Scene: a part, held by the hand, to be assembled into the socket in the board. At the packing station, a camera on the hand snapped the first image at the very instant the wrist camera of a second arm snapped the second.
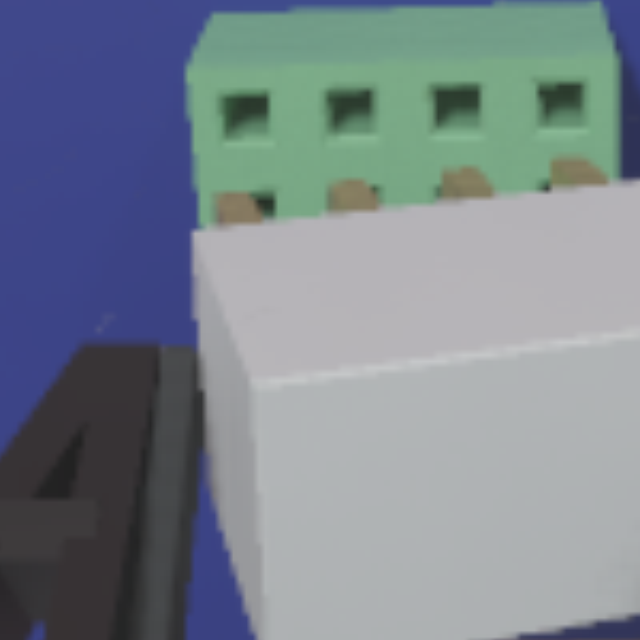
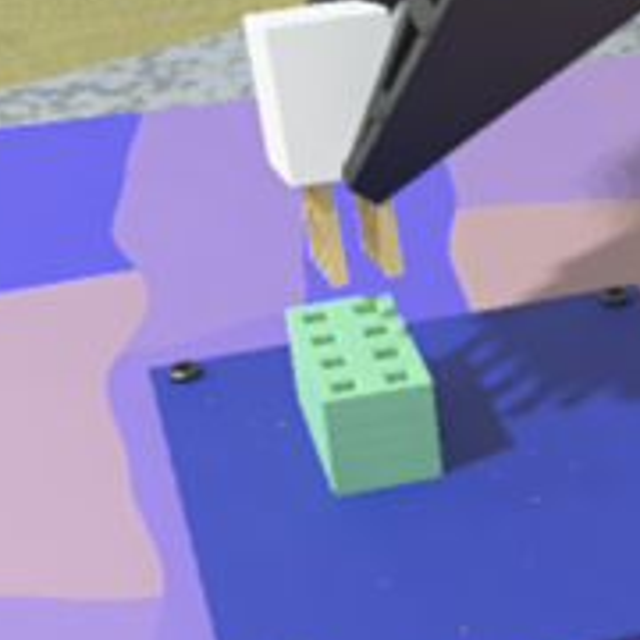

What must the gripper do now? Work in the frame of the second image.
Swing the part's rear end 3° right and 15° toward the camera, pivoting on its leading end. Shift the part 1.5 mm left. Then slide it straight in.

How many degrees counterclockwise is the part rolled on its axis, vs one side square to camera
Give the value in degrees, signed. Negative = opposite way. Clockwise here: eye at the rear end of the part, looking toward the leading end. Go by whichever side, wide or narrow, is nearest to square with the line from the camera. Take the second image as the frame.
6
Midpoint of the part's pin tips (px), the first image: (405, 244)
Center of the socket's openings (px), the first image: (406, 163)
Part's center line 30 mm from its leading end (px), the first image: (535, 431)
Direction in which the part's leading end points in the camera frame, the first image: [-0.29, -0.32, 0.90]
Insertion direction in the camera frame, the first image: [-0.03, -0.35, 0.94]
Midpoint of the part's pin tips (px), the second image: (356, 266)
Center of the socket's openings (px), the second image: (356, 344)
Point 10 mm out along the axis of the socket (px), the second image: (348, 284)
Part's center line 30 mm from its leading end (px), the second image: (320, 61)
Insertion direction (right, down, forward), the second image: [0.04, 0.84, 0.55]
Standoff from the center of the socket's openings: 12.5 mm
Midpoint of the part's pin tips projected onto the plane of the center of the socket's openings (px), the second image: (366, 342)
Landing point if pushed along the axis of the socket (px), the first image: (408, 182)
